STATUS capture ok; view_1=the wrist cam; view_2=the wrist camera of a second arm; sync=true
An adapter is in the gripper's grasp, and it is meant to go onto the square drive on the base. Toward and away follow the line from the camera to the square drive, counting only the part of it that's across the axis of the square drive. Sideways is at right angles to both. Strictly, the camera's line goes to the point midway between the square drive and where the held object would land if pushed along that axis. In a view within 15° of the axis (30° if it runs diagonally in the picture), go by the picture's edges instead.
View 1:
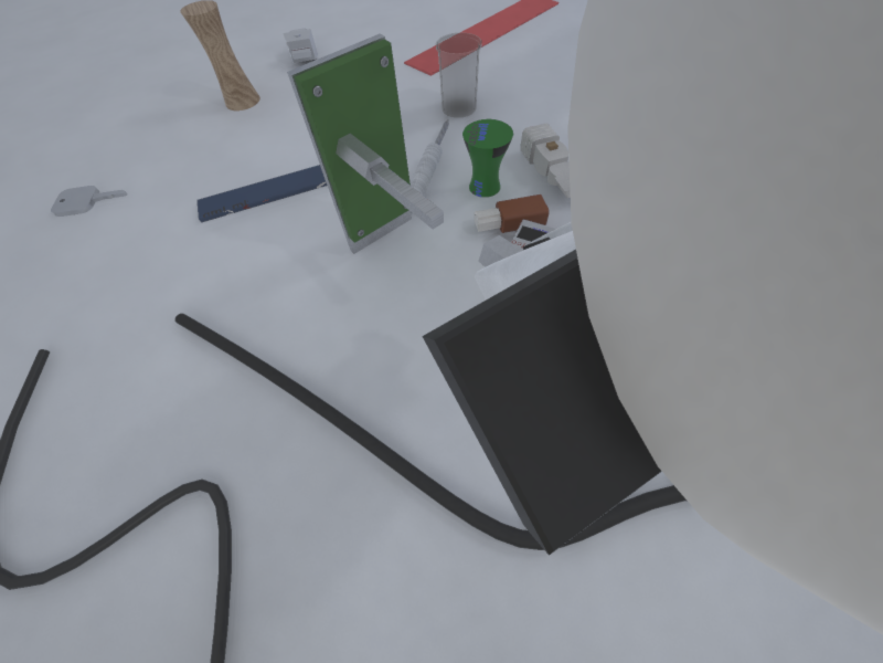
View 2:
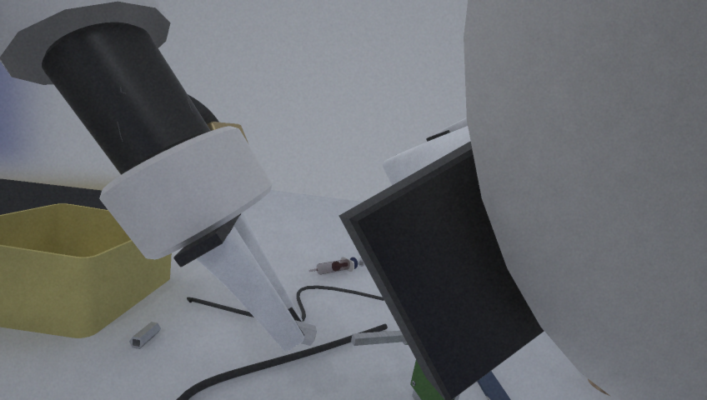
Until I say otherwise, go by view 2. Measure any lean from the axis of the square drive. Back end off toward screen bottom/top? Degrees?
Toward screen top, 17°
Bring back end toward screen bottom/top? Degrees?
Toward screen bottom, 17°
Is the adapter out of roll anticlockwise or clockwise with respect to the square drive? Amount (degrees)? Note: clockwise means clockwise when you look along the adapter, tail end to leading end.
Anticlockwise, 1 degree
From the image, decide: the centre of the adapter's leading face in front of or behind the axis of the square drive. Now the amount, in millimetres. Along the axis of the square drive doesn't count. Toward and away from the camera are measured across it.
In front, 4 mm
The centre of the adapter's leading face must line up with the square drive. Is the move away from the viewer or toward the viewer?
Away
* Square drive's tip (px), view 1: (437, 220)
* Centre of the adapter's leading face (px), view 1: (493, 252)
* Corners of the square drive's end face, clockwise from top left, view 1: (431, 218), (443, 210), (443, 222), (432, 229)
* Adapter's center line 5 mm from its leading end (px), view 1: (501, 258)
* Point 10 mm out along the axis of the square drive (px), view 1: (453, 233)
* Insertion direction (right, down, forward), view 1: [-0.64, -0.64, 0.43]
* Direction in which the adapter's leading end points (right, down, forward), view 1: [-0.49, -0.55, 0.67]
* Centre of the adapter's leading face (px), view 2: (313, 335)
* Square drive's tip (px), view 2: (353, 339)
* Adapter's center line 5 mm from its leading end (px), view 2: (306, 334)
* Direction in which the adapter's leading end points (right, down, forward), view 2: [0.89, 0.36, 0.29]
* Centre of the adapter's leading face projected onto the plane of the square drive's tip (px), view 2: (354, 333)
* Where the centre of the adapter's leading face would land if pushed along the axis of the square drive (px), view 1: (437, 208)
